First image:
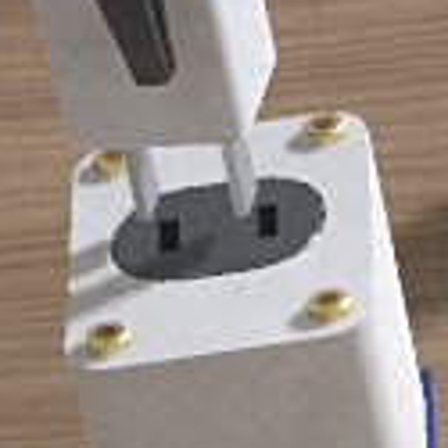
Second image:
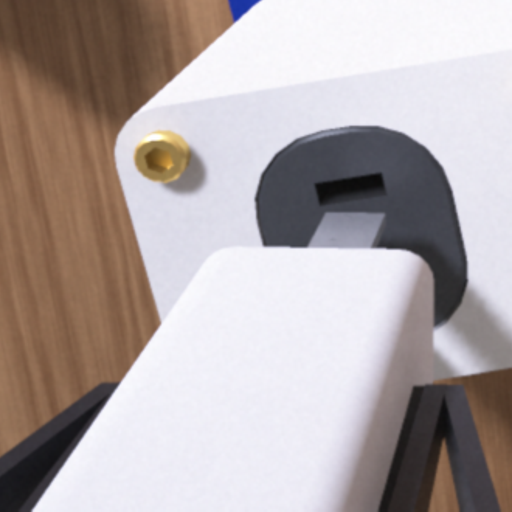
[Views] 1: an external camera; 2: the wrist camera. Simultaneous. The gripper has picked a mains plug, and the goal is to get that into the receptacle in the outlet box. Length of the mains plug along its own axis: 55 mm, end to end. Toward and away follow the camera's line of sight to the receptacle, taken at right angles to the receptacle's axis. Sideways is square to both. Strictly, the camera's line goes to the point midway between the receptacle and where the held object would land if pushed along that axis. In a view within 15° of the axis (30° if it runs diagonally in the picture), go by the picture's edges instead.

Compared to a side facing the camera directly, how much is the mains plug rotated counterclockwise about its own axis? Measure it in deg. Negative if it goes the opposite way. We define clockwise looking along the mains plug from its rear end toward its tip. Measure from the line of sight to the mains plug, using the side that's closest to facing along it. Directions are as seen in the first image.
-19
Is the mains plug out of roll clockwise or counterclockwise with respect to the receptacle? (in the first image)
clockwise
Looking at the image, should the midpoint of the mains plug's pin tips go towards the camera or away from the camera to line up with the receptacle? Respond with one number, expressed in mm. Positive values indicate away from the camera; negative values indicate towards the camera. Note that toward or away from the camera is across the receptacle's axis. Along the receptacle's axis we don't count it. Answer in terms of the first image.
-0.4
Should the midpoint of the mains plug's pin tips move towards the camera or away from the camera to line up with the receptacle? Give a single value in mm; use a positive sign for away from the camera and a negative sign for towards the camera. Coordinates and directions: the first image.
-0.4
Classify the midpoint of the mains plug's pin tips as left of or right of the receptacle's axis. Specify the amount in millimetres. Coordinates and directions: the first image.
1.7 mm left
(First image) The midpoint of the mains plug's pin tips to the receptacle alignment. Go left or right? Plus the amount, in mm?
1.7 mm right
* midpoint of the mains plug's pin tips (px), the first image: (198, 206)
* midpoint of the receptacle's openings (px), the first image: (217, 228)
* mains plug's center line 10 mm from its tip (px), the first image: (182, 139)
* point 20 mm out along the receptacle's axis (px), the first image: (185, 92)
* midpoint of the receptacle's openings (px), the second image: (362, 240)
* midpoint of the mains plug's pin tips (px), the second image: (357, 270)
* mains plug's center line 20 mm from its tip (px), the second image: (308, 383)
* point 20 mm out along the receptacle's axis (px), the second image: (313, 345)
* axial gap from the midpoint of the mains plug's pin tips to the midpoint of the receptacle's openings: 3.4 mm
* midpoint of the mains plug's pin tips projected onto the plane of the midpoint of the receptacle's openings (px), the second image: (364, 254)
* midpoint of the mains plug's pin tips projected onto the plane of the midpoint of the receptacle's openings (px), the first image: (204, 229)
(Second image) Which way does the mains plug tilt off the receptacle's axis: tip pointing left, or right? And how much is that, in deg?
1° left
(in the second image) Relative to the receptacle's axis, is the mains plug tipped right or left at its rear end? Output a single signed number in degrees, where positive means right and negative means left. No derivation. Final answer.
+1
